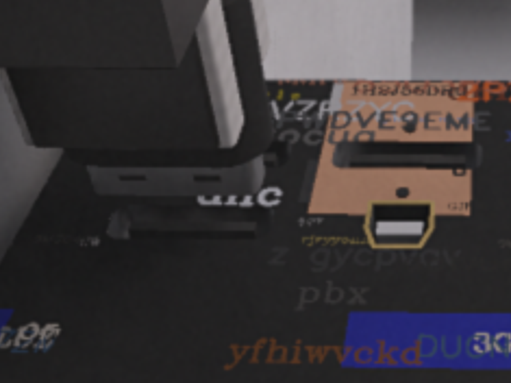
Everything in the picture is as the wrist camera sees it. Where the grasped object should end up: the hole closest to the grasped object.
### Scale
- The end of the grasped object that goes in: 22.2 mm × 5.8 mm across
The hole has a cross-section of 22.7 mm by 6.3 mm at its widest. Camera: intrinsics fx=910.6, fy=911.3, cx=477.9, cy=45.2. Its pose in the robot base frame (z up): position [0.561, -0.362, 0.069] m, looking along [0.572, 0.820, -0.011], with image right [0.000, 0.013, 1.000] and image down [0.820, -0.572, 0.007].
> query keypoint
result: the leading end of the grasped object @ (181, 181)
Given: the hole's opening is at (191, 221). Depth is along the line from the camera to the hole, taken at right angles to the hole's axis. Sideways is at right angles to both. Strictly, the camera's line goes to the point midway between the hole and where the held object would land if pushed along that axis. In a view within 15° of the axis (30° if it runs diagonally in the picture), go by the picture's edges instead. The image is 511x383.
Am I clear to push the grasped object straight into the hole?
Yes. It's lined up and straight, so guide it straight in.
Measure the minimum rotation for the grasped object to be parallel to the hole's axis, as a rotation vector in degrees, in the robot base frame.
[0, 0, 0]
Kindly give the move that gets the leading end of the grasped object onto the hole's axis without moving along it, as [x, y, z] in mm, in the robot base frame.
[0.0, 0.0, 0.0]
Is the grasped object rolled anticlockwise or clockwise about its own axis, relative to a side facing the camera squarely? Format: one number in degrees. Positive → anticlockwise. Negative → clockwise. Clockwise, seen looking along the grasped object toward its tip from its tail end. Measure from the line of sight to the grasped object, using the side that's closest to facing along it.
-25
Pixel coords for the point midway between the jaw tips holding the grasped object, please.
(157, 91)
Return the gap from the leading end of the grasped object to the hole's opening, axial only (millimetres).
7.8 mm
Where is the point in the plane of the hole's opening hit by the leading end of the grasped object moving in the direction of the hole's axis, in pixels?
(191, 221)
